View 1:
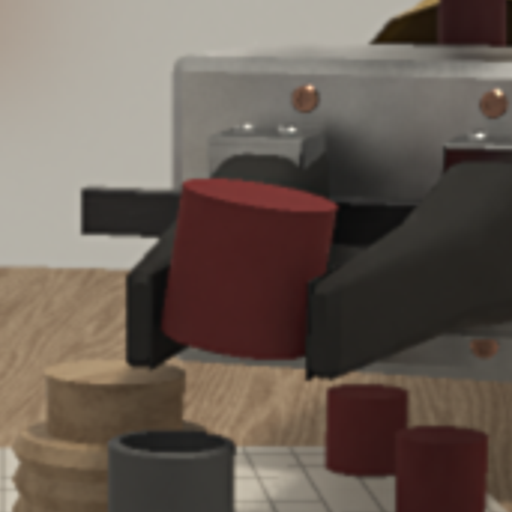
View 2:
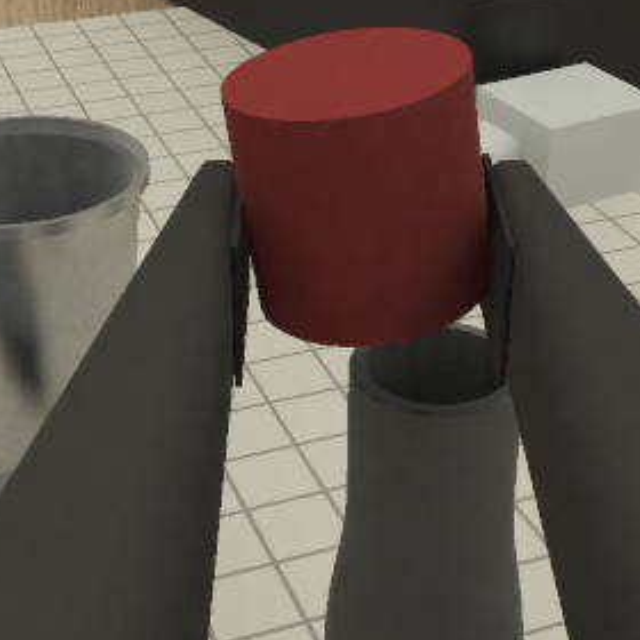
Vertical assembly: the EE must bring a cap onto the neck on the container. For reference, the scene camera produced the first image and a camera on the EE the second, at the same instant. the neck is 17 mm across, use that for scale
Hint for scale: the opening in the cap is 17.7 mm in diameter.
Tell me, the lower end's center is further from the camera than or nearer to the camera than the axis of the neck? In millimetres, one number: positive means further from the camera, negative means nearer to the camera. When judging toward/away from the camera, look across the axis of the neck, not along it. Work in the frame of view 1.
5.7
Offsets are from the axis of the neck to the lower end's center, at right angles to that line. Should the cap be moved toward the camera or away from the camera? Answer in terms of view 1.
toward the camera
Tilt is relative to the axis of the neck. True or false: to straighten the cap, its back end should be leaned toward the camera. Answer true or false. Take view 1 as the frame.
false
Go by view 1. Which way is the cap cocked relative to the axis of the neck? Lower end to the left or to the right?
left
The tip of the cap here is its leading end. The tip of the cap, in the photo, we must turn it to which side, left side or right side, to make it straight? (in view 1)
right
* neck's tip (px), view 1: (172, 441)
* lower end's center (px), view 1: (236, 340)
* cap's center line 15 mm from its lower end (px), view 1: (253, 231)
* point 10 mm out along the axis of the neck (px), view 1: (173, 368)
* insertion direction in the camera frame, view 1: [-0.01, 0.98, 0.19]
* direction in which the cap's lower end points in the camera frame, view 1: [-0.14, 0.96, 0.25]
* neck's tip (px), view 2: (436, 363)
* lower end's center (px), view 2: (376, 287)
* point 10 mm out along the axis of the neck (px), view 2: (441, 272)
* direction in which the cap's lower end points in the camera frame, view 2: [0.15, 0.88, 0.45]
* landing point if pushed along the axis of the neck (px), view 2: (372, 409)
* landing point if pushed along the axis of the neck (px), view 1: (234, 434)
